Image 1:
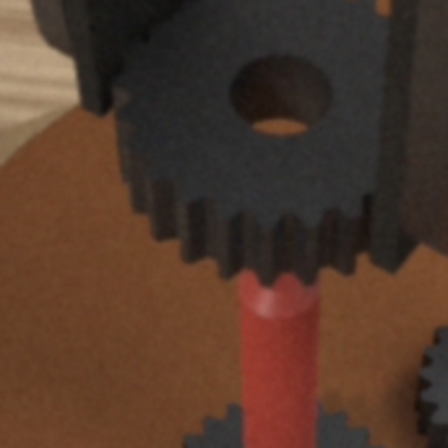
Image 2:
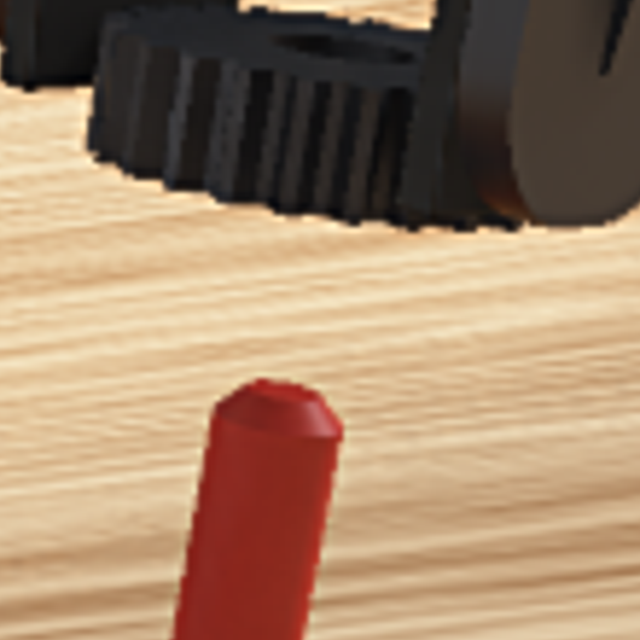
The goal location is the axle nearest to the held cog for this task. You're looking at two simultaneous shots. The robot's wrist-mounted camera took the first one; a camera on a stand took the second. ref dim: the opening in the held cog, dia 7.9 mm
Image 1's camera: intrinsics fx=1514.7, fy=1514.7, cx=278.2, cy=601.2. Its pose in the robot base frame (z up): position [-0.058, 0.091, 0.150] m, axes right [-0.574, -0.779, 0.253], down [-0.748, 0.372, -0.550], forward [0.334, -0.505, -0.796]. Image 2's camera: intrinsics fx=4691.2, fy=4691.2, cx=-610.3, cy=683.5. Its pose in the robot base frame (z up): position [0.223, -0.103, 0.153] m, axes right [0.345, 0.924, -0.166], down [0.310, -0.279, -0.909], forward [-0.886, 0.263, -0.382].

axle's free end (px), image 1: (279, 273)
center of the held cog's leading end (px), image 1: (279, 157)
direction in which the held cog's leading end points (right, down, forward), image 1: [-0.02, 0.43, 0.90]
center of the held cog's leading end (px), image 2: (321, 178)
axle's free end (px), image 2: (283, 390)
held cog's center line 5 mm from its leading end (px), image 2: (337, 86)
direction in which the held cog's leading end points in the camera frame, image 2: [-0.10, 0.95, 0.30]
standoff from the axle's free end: 12.2 mm
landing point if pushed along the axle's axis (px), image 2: (281, 397)
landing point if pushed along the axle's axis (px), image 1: (279, 258)

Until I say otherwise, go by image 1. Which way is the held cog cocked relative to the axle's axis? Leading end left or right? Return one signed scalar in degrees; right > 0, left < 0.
-1

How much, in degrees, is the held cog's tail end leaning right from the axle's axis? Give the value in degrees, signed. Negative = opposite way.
1

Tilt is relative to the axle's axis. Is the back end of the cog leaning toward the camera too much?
Yes

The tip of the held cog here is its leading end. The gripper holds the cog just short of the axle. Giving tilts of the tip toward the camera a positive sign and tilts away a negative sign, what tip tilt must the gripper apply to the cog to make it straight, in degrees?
+2°

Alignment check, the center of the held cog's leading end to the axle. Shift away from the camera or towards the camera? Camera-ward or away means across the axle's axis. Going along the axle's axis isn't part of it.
towards

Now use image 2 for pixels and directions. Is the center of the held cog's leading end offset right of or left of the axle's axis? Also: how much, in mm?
0.0 mm

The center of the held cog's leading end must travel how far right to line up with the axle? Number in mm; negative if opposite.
0.0

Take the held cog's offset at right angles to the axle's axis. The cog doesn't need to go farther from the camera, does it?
Yes, it does.

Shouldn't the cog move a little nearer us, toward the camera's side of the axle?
No
